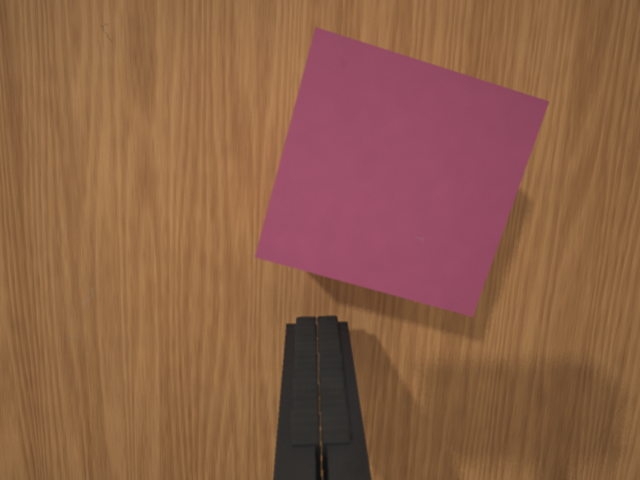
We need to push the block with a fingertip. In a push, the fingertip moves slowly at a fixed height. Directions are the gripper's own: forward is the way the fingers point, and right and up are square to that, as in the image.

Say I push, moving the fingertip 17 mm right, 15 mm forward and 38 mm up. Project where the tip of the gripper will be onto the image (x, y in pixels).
(362, 230)

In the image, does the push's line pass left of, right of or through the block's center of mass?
Through it

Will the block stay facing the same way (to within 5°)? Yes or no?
Yes

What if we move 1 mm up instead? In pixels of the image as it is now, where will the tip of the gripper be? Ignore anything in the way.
(317, 342)

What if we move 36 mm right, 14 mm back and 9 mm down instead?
(426, 391)
